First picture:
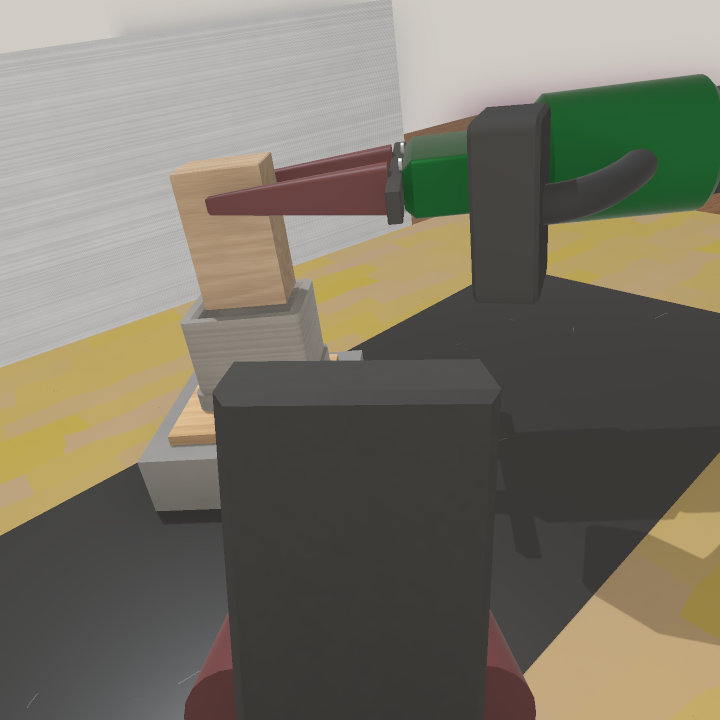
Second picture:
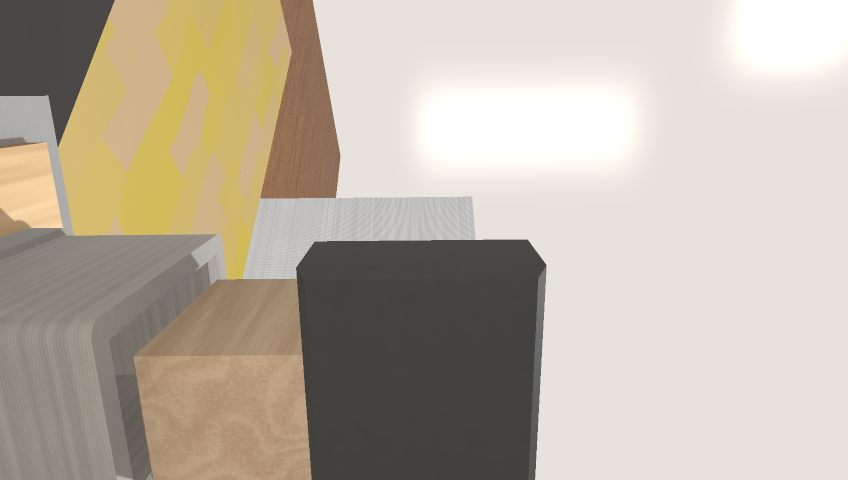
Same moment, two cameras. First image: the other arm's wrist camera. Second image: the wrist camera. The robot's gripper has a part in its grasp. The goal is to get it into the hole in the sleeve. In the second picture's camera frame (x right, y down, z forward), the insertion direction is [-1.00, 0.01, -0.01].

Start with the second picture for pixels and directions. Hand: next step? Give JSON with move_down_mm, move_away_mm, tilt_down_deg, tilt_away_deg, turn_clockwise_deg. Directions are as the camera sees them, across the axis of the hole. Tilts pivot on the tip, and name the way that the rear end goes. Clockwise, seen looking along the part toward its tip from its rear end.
{"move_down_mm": -1.0, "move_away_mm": 1.9, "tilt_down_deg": 0, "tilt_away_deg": 0, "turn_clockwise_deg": 0}
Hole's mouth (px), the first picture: [248, 300]
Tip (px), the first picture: [252, 297]
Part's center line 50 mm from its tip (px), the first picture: [229, 199]
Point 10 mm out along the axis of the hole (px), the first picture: [244, 281]
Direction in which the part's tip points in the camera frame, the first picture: [0.13, 0.87, 0.48]
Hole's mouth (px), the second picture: [184, 361]
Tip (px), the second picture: [187, 366]
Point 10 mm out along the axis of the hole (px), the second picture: [229, 361]
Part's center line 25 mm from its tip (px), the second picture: [301, 365]
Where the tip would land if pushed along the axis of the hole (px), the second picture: [180, 366]
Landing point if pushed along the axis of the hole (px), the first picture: [252, 299]
